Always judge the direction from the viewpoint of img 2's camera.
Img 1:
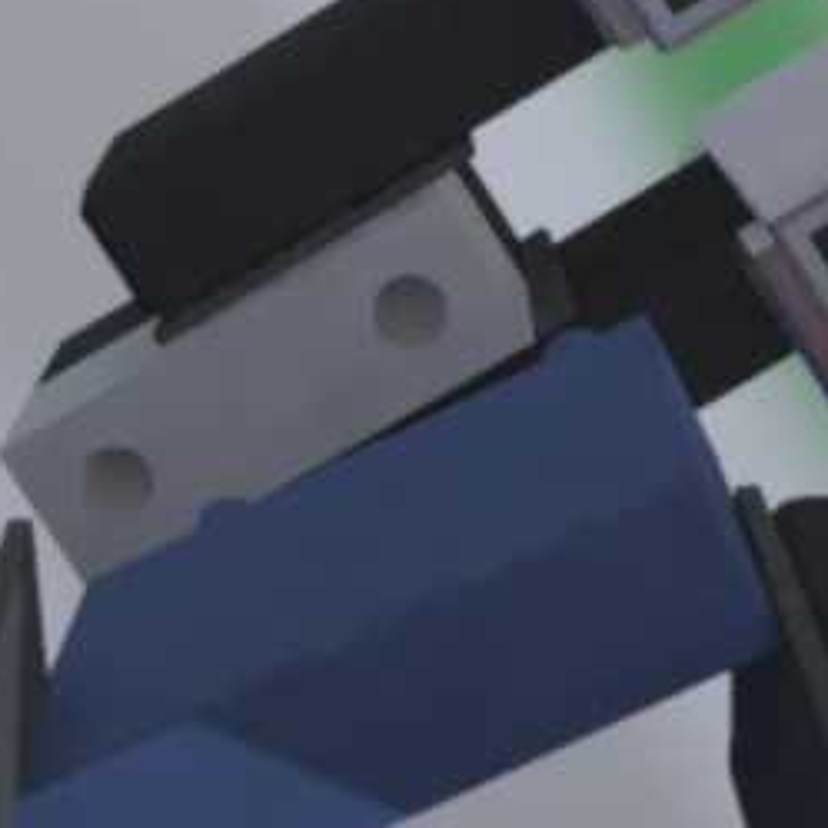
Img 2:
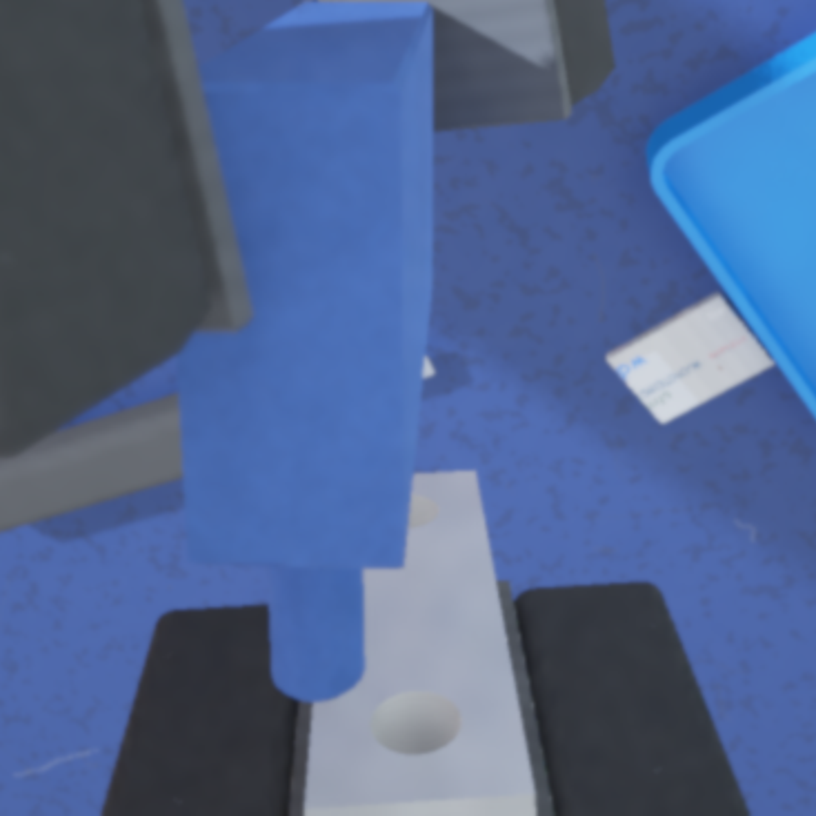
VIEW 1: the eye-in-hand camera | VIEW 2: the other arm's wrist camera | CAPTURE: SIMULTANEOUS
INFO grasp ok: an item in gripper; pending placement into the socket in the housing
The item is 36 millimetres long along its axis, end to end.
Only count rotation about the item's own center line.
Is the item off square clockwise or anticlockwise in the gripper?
Anticlockwise
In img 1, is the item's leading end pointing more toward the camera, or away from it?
Away
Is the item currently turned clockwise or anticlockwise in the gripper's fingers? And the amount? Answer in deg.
25° anticlockwise
